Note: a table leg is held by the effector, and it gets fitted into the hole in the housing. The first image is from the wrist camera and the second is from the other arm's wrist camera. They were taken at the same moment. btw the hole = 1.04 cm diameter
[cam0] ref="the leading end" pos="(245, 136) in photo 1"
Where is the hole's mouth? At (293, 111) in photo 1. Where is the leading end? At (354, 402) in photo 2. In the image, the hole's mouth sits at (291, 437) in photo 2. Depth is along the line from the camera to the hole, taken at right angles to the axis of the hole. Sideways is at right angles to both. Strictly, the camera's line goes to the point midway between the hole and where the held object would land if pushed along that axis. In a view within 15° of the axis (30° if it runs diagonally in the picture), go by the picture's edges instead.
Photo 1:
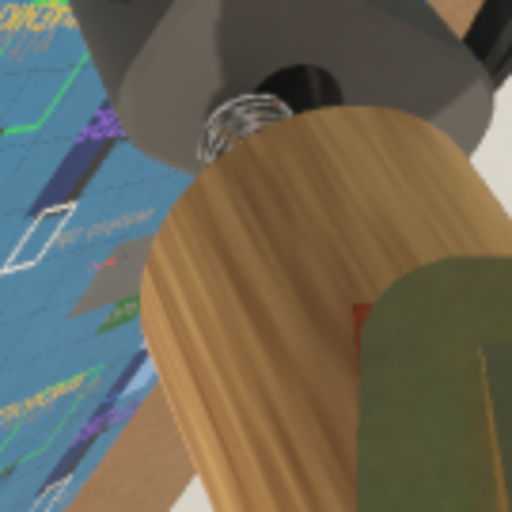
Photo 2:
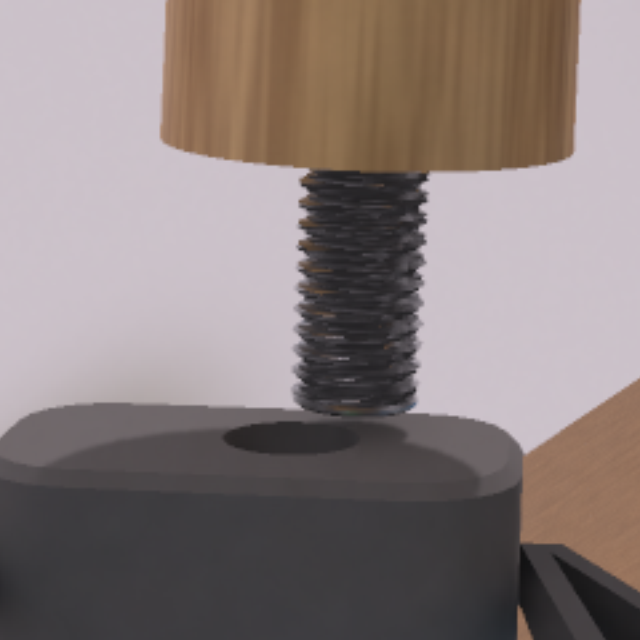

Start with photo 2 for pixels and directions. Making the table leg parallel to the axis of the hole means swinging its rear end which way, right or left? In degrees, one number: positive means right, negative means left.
-2

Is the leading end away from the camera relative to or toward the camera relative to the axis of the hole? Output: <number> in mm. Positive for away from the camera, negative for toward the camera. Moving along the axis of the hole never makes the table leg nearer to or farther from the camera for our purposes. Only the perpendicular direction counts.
2.9

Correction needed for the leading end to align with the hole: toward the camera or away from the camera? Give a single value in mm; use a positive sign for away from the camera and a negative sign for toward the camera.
-2.9

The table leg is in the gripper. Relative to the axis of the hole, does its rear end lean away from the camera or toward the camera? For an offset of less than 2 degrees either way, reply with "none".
none

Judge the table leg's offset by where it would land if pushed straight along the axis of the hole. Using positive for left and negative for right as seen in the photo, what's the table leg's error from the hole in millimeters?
-4.8 mm
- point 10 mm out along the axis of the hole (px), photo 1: (331, 173)
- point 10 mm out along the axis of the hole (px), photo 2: (292, 307)
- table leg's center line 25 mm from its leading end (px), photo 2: (368, 73)
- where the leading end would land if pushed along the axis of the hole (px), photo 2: (354, 429)
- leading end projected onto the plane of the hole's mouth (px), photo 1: (238, 123)

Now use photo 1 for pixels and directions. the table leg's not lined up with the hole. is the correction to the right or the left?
to the right

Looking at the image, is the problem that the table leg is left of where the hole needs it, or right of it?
It's left of it.
